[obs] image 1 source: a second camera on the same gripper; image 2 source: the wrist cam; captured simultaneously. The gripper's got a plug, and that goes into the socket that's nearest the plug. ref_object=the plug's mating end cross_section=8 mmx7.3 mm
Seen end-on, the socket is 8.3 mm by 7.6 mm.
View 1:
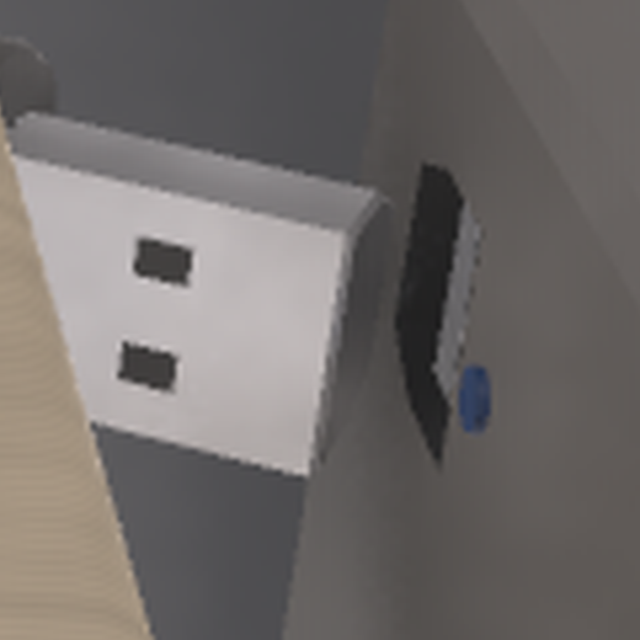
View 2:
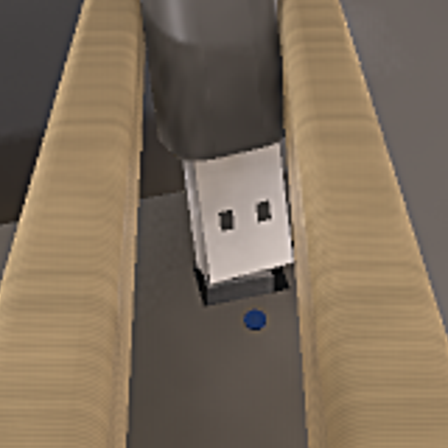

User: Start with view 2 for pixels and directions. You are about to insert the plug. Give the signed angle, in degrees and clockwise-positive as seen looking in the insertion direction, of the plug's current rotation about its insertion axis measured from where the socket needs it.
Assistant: -5°
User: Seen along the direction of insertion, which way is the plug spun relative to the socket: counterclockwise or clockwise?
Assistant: It's spun counterclockwise.
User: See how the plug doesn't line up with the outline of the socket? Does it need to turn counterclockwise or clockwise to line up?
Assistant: clockwise
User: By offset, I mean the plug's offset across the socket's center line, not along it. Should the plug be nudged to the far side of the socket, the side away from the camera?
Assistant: Yes
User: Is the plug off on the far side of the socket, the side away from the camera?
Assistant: No
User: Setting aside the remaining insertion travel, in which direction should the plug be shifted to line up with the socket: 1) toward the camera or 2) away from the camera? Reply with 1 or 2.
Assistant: 2
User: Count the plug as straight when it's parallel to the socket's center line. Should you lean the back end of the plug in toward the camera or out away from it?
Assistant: toward
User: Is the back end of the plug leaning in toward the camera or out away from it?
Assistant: away
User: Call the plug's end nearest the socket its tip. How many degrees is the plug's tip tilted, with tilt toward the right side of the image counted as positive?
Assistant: 7°
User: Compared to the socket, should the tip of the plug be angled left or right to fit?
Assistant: Left.
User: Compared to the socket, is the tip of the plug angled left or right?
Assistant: Right.
